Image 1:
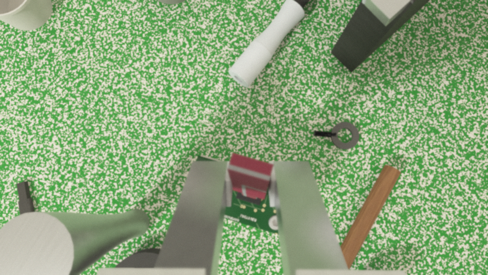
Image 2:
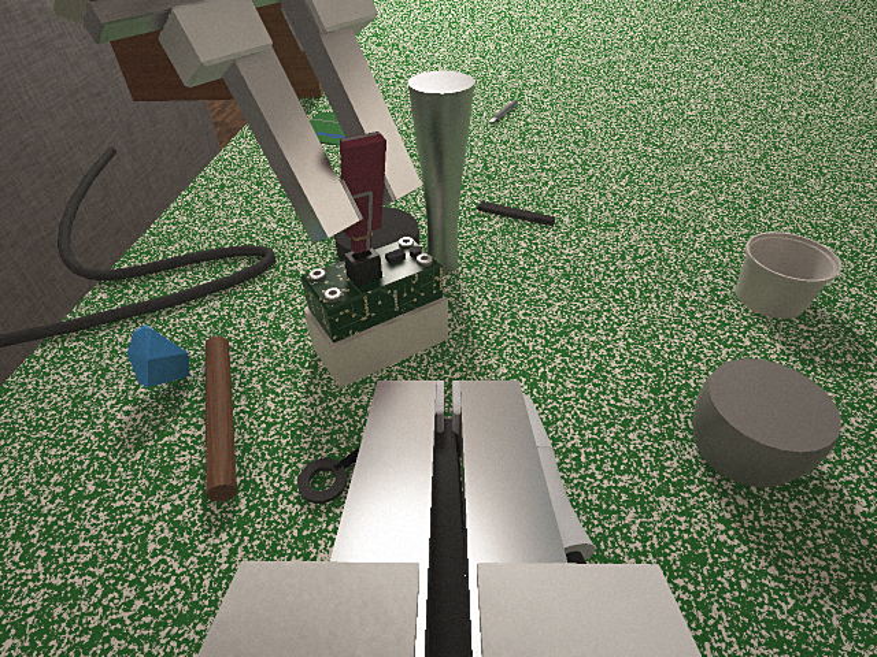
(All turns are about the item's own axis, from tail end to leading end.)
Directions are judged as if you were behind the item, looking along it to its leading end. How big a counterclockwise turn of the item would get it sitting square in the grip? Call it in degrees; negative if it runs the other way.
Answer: 16
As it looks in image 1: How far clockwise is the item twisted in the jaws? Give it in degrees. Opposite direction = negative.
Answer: 16
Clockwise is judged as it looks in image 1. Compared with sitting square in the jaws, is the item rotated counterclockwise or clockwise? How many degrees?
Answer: Clockwise, 16°
